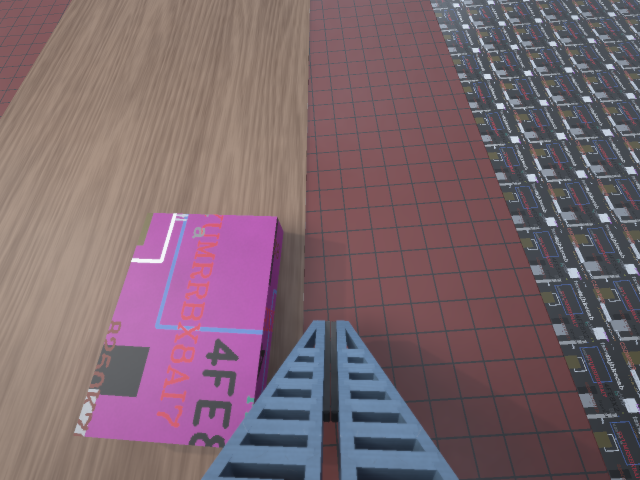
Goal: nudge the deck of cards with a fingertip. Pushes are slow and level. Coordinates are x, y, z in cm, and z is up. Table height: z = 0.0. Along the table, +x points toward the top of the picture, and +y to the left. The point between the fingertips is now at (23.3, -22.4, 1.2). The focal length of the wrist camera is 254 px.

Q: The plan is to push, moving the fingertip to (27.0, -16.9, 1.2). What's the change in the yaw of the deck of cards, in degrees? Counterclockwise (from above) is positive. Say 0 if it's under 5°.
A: 33

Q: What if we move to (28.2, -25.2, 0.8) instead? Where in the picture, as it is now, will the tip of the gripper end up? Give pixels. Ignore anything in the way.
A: (386, 219)
